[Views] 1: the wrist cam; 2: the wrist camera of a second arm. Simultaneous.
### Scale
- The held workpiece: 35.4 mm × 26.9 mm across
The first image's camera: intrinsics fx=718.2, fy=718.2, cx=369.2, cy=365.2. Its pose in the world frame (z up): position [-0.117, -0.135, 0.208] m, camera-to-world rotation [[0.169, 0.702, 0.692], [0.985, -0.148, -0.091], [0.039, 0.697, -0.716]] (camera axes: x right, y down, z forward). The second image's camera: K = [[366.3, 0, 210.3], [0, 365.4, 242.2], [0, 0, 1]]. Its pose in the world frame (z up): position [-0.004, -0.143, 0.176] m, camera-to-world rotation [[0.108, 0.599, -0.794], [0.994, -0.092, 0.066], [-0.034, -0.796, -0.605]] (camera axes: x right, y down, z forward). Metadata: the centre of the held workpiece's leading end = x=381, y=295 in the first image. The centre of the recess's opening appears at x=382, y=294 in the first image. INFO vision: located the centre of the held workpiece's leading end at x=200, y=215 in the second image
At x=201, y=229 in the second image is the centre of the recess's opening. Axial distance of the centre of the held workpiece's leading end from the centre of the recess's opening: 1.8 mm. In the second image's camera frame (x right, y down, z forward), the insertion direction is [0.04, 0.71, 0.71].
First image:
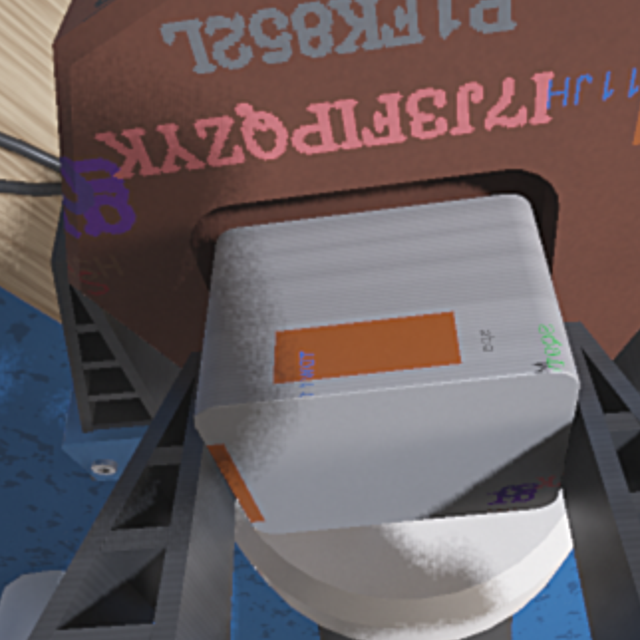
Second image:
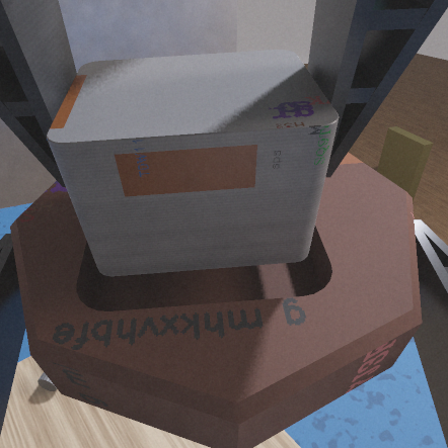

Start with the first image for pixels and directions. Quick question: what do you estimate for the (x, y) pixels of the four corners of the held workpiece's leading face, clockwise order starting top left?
x=209, y=230, x=532, y=190, x=521, y=347, x=266, y=375
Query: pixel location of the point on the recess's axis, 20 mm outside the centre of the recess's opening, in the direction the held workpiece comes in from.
x=392, y=427
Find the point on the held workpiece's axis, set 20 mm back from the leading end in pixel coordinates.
x=392, y=432
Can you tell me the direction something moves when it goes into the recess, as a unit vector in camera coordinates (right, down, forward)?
[-0.05, -0.79, 0.61]
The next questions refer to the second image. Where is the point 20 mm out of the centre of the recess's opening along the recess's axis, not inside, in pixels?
x=194, y=131
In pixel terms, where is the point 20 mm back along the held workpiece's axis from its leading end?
x=193, y=114
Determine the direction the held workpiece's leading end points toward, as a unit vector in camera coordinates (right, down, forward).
[0.04, 0.71, 0.71]
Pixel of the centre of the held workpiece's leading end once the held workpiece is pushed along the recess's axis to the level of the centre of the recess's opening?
x=201, y=222
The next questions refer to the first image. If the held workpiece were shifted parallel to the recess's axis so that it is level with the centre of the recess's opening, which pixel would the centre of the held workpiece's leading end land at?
x=381, y=285
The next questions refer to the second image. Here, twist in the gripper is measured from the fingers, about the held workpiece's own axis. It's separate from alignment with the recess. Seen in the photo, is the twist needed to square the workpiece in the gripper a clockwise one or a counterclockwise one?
It's a clockwise twist.
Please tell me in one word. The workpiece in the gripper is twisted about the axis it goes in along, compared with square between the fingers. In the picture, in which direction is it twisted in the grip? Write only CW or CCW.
CCW
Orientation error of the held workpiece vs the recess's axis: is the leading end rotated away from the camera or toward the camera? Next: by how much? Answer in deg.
0 deg
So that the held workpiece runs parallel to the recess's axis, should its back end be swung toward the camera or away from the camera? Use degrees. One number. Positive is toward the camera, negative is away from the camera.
0
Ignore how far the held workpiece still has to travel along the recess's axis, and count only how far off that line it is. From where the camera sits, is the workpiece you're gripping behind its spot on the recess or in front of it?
Behind
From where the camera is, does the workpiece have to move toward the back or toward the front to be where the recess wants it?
front
